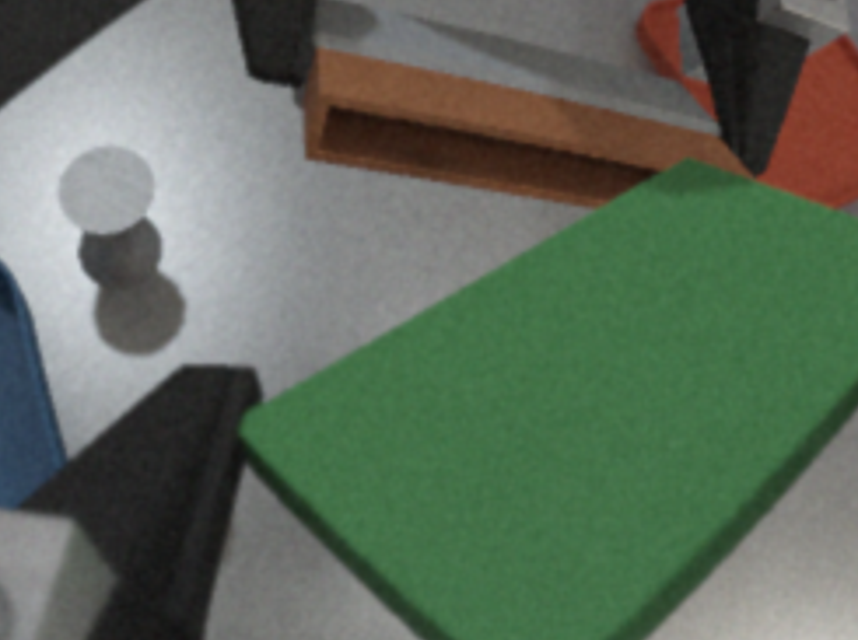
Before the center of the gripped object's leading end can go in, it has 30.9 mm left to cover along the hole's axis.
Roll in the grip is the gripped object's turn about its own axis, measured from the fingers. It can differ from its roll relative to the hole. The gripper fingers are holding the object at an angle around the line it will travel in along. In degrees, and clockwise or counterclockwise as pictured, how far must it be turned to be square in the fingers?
4 degrees, clockwise
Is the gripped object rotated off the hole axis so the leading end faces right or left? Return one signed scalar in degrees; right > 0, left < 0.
-31
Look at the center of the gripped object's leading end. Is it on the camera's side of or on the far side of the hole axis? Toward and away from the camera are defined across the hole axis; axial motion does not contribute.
camera's side
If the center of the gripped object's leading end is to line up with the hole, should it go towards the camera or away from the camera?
away
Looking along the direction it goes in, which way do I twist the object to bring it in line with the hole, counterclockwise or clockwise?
Twist it 21° clockwise.
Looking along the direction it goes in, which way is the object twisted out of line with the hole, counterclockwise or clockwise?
It's twisted 21° counterclockwise out of line.
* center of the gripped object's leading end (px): (503, 286)
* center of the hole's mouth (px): (553, 171)
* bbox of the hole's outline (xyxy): [317, 106, 748, 224]
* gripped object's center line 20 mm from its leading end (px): (647, 363)
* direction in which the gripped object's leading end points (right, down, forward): [-0.73, -0.33, 0.60]
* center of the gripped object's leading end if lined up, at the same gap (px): (625, 304)
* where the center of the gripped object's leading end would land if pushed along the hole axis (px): (453, 148)
